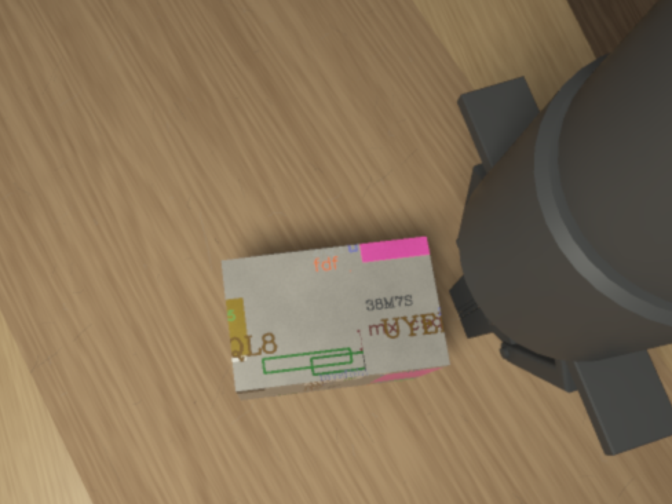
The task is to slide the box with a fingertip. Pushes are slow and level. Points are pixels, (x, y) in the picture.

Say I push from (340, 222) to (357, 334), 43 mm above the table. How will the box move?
It slides, and turns clockwise by about 40° (seen from above).

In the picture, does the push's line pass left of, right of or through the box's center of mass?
Right of it

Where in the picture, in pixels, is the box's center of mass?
(326, 325)
